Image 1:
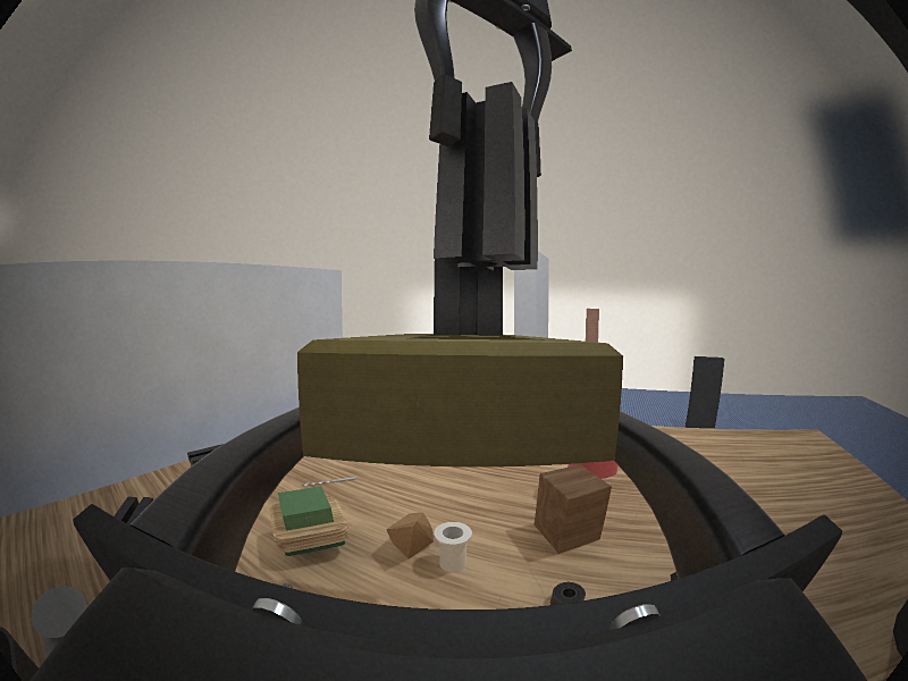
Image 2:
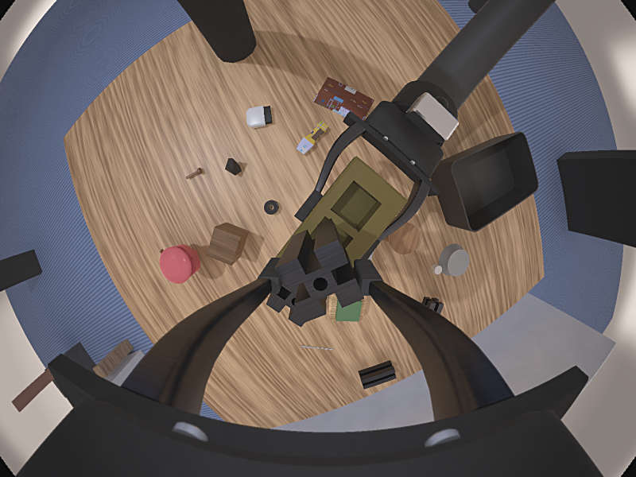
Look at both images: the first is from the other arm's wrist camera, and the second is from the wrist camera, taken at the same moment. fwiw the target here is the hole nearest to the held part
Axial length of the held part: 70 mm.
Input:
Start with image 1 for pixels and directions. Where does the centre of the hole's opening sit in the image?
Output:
x=469, y=335
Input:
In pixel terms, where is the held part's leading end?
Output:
x=488, y=263
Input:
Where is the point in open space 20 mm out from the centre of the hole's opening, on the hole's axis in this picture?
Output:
x=469, y=281
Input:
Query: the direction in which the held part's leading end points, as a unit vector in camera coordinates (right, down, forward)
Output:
[-0.04, 1.00, 0.04]
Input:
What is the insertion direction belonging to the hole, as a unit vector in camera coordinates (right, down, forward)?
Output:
[-0.01, 1.00, 0.03]
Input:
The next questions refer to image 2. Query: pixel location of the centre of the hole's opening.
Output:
x=328, y=241
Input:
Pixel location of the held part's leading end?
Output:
x=321, y=245
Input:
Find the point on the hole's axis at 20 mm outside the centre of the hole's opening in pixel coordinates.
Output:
x=328, y=248
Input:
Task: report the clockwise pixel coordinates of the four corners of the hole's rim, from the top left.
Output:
x=325, y=215, x=353, y=238, x=330, y=265, x=302, y=244
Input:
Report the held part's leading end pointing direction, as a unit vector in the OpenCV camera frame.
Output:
[0.02, -0.21, 0.98]
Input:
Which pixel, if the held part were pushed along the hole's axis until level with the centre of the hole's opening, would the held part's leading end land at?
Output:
x=320, y=236
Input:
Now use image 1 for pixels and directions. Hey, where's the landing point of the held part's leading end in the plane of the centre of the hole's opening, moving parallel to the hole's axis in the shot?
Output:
x=488, y=335
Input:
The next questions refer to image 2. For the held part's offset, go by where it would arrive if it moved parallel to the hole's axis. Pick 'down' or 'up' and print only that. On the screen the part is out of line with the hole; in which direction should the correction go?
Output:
down
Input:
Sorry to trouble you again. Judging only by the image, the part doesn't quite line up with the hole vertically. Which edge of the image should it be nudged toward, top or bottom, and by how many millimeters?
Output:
Bottom, 3.9 mm
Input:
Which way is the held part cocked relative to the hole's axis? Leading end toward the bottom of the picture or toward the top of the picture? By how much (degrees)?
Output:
1.6° down
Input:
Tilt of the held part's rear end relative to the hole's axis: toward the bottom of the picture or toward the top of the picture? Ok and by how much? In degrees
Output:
1.6° up
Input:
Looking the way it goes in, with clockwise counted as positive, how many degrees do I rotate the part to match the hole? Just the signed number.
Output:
-26.8
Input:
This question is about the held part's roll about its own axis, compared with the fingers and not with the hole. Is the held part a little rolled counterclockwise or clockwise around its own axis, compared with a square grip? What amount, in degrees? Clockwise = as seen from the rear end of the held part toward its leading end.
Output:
26.2° counterclockwise
